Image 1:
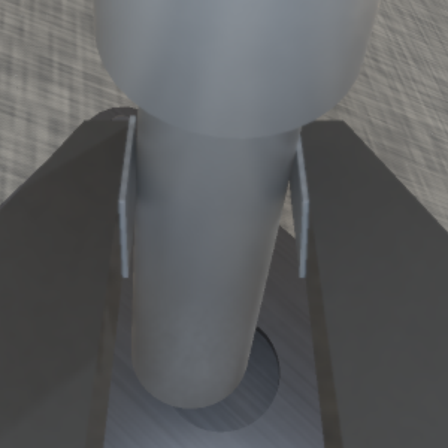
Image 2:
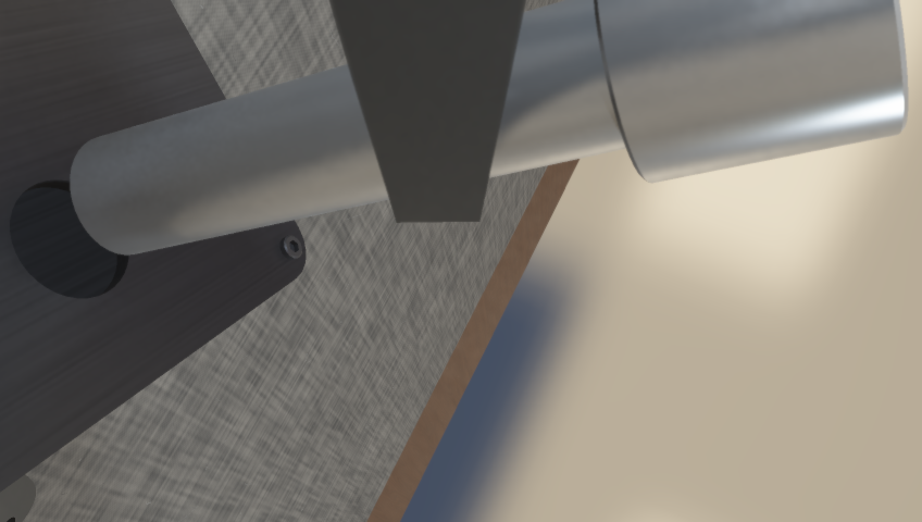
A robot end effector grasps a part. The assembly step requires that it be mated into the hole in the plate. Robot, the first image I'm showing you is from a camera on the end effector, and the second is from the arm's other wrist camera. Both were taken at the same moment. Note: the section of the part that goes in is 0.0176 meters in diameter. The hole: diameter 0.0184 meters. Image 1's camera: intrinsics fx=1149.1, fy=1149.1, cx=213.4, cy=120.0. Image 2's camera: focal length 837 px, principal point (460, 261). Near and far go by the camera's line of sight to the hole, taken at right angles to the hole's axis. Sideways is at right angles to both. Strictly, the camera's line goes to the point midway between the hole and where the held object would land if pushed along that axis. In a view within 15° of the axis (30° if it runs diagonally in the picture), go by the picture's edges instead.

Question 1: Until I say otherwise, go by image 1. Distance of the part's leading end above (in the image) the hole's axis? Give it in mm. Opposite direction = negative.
1.3
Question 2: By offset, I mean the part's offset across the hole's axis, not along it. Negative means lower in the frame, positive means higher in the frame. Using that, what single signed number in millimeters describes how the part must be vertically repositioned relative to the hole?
-1.3 mm
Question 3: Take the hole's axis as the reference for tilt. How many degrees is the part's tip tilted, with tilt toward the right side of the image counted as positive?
-4°
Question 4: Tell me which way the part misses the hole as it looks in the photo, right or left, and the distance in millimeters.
Left, 4.7 millimeters
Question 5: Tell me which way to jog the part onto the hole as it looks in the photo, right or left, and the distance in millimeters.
Right, 4.7 millimeters
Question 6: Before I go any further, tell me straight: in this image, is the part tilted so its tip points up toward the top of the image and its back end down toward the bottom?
No
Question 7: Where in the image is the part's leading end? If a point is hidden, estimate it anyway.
(189, 352)
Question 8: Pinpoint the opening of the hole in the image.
(221, 371)
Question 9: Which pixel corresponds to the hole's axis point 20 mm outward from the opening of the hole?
(222, 344)
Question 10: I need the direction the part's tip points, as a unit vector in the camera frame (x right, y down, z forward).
[-0.07, 0.58, 0.81]
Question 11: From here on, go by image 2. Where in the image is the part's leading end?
(119, 195)
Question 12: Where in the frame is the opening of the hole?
(72, 238)
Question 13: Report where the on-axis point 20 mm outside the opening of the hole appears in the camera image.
(155, 190)
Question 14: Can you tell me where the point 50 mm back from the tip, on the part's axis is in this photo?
(426, 118)
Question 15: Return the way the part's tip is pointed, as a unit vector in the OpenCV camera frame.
[-0.91, 0.16, 0.39]
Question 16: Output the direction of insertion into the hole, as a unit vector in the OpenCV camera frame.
[-0.80, 0.31, 0.52]
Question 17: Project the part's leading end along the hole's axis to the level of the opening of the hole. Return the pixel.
(87, 214)
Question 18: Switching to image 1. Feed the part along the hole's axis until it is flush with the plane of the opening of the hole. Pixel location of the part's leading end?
(190, 363)
